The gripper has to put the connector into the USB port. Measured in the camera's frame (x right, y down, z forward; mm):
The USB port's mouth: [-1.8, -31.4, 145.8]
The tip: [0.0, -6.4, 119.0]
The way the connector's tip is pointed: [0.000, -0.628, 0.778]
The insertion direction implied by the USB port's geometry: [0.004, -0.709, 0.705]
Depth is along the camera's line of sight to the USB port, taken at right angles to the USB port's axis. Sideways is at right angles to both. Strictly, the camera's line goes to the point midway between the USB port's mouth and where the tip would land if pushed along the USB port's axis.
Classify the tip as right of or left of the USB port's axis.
right
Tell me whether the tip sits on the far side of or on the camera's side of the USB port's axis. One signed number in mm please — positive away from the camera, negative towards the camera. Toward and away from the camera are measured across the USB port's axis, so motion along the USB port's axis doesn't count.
-1.4
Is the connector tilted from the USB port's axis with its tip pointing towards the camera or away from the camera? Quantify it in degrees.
6 degrees away
